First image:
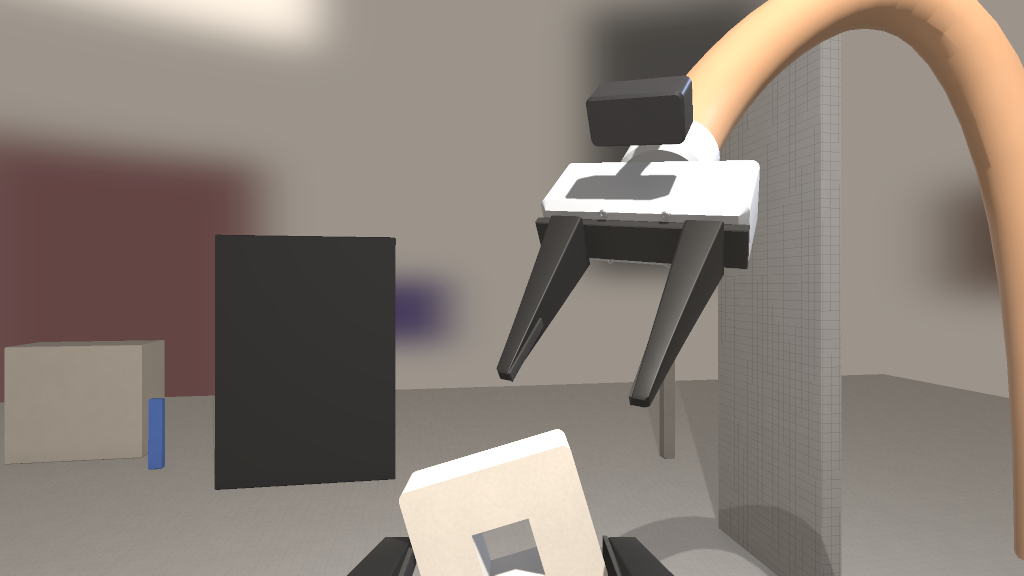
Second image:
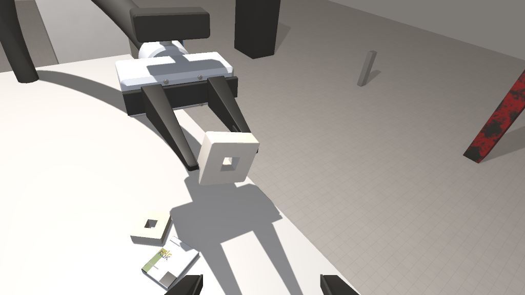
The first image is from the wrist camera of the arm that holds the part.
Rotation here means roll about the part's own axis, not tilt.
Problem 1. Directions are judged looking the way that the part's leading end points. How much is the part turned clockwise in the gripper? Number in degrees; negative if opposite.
-17
